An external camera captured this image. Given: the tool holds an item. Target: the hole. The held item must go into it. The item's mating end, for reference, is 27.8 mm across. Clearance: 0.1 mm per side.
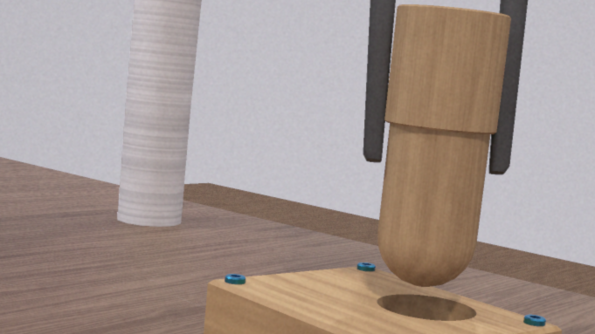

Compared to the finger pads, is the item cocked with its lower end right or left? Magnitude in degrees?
0.0 deg

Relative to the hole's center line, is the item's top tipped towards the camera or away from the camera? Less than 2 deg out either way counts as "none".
none

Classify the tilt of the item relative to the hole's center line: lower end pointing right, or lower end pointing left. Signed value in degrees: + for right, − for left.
0.0

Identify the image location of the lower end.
(421, 284)

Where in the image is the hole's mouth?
(426, 306)

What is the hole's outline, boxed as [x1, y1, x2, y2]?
[377, 294, 476, 320]

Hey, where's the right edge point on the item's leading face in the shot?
(431, 285)

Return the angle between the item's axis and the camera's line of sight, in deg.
77.6 deg

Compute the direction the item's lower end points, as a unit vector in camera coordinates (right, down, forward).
[-0.10, 0.98, 0.16]

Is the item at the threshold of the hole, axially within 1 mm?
no

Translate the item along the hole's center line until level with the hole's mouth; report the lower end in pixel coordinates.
(419, 303)
